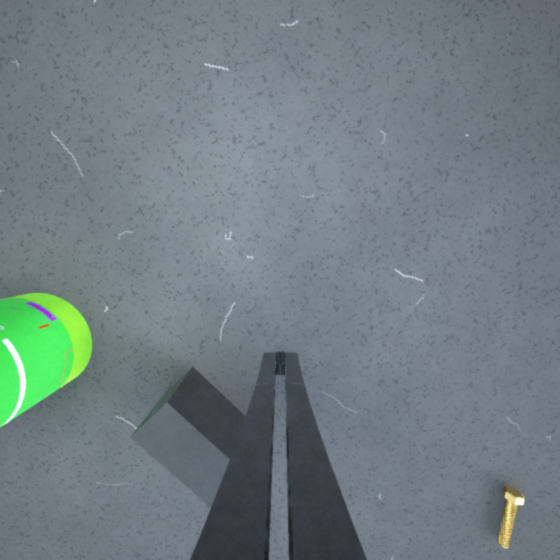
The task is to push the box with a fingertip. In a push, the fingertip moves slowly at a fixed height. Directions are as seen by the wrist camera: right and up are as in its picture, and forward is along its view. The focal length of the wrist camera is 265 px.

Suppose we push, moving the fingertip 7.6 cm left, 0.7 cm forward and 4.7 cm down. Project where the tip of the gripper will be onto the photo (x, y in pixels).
(147, 435)

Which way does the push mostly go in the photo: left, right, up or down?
left

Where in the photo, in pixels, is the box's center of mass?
(206, 435)

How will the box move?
It slides, and turns counterclockwise by about 50° (seen from above).
